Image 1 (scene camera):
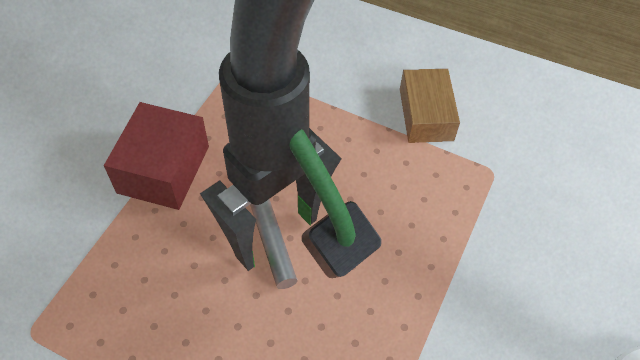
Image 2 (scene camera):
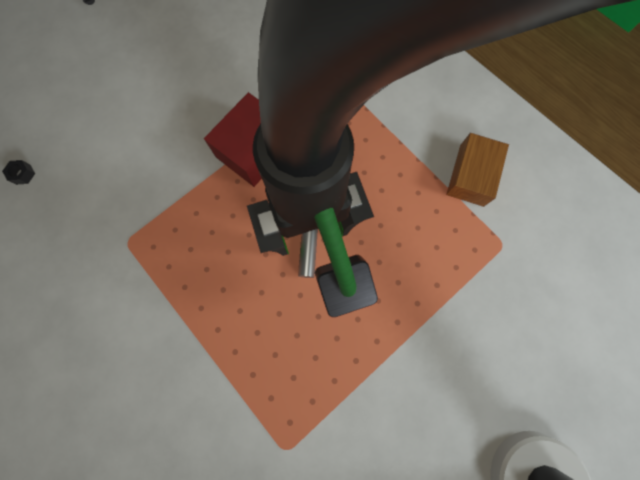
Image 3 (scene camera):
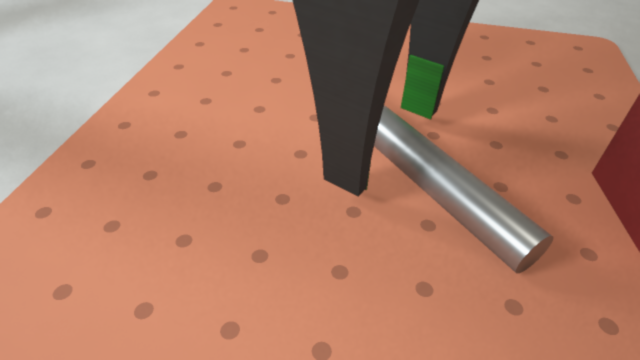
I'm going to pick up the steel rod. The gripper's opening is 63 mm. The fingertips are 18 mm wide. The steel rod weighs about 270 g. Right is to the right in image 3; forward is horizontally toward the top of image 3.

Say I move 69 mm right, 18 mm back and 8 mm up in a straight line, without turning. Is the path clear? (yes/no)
no
